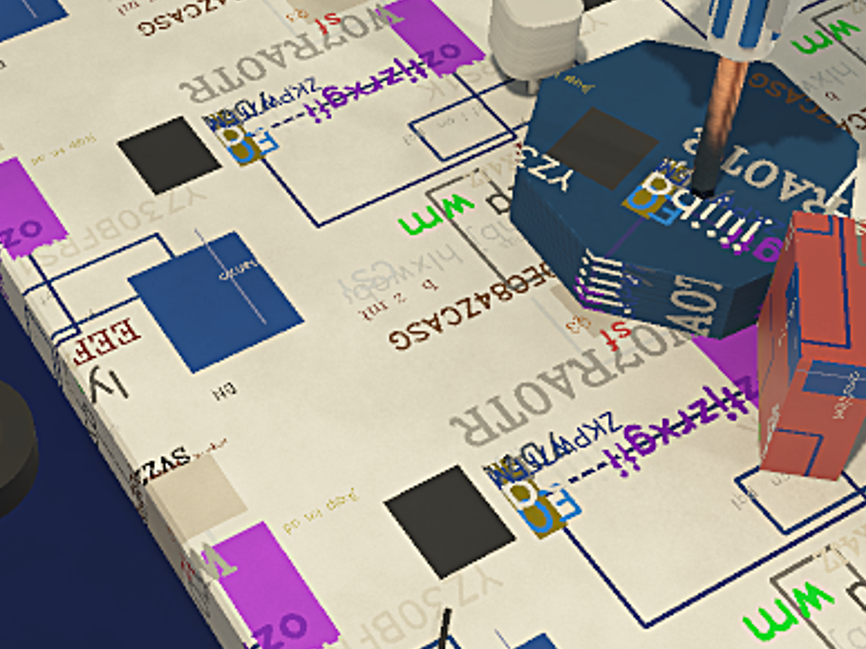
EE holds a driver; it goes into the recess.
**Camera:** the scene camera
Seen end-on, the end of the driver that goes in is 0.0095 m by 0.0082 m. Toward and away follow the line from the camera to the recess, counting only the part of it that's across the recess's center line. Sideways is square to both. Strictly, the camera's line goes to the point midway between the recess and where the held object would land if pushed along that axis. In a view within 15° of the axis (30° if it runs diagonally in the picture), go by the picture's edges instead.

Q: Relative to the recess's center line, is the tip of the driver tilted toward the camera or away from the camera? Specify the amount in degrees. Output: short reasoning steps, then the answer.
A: If it were straight, the driver would be seen about 44° from end-on
It's seen about 44° from end-on
Its tail end leans 44 - 44 = 0°
So: 0°
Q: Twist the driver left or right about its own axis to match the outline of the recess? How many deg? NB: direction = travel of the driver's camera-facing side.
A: Unclear from this view: somewhere between 16° left and 12° right. A closer look or another angle would help.
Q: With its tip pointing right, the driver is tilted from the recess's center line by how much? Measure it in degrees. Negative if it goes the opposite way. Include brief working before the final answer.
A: Tip at (702, 183)
50 mm back along its center line: (728, 84)
If it were straight, that would be at (728, 84)
The difference has a component of 0.2 px left
At about 3.05 px/mm, that's 0.2 / 3.05 = 0.1 mm
Its tail end leans asin(0.1 / 50) = 0° that way
So: 0
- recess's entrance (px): (702, 189)
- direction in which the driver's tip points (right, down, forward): [0.05, 0.68, 0.73]
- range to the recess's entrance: 67.2 cm
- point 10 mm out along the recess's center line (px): (707, 171)
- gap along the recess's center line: 2.9 mm
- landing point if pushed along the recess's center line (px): (700, 188)
